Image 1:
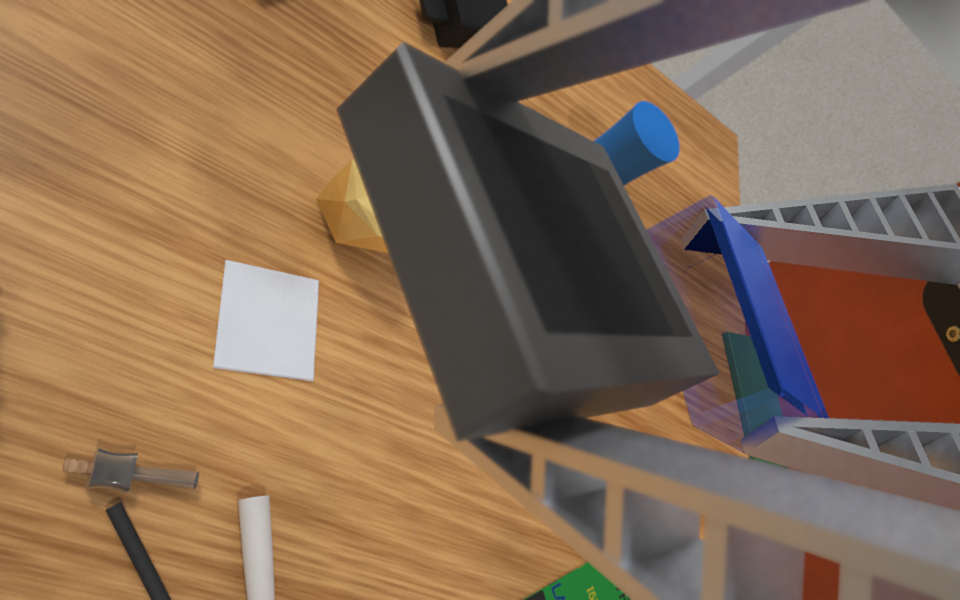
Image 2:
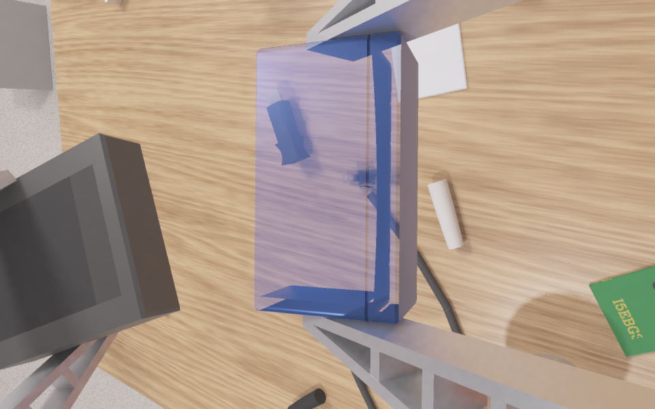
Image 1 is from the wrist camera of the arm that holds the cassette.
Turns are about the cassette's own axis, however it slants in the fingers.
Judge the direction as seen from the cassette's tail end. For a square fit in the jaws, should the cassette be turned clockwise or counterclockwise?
Clockwise

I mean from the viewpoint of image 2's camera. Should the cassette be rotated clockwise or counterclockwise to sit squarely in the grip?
Counterclockwise

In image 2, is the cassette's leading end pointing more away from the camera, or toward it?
Toward

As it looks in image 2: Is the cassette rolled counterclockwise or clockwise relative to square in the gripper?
Clockwise

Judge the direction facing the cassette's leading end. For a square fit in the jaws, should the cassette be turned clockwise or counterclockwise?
Counterclockwise
